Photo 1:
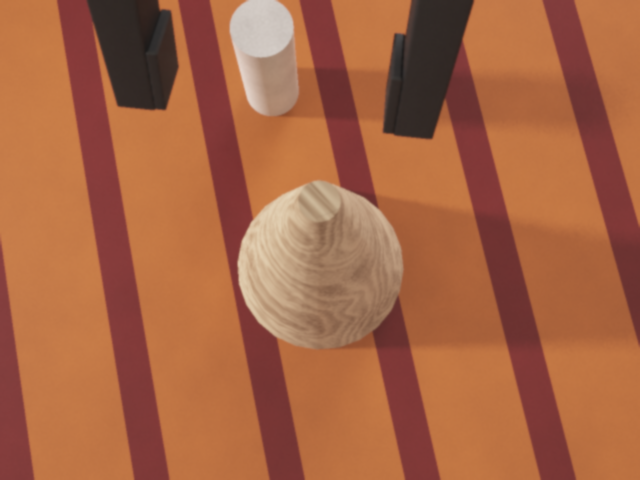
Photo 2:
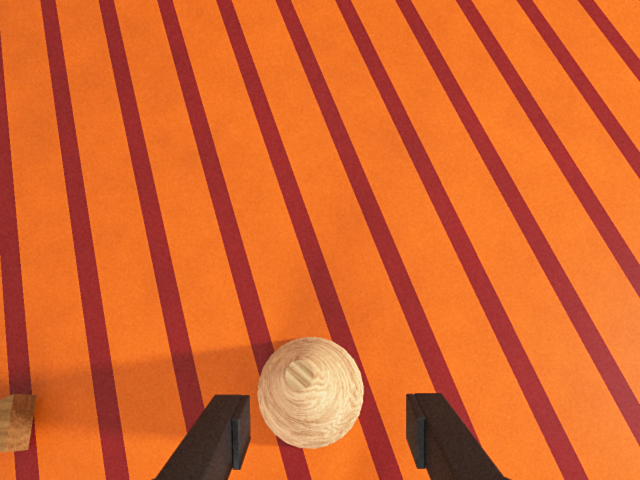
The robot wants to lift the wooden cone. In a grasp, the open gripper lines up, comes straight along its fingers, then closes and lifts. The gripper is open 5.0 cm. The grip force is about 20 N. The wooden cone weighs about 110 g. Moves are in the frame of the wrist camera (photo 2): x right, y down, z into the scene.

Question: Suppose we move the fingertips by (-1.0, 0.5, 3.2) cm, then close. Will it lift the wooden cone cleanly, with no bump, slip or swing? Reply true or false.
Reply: false
